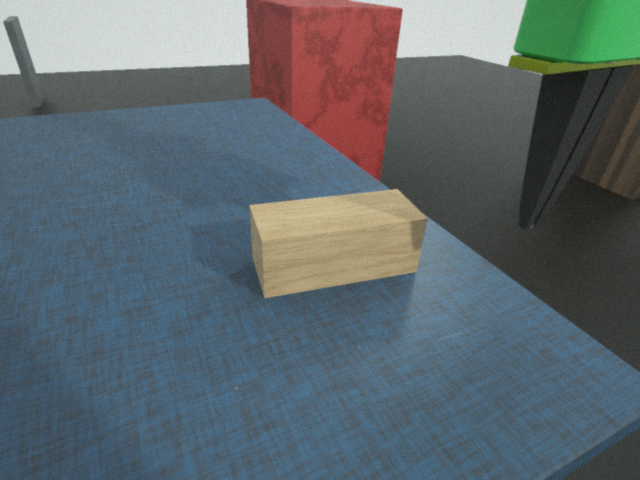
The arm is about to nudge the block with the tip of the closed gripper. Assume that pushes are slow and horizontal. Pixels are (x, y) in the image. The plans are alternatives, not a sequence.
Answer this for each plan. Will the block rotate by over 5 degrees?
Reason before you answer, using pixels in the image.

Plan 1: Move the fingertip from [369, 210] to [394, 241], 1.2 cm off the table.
Center of mass: [335, 239]
Looking along the push, its line passes 6.8 cm left of the center of mass.
Pushing on the left turns it clockwise.
Answer: Yes

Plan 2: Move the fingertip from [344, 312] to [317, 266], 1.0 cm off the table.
Center of mass: [335, 239]
Looking along the push, its line passes 2.1 cm left of the center of mass.
Pushing on the left turns it clockwise.
Answer: Yes

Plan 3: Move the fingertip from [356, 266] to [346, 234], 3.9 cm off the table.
Center of mass: [335, 239]
Looking along the push, its line passes 0.9 cm right of the center of mass.
Pushing on the right turns it counterclockwise.
Answer: Yes

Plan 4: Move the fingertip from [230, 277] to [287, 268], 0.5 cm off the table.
Center of mass: [335, 239]
The line of the push goes through the center of mass.
That leaves almost no lever to turn it.
Answer: No
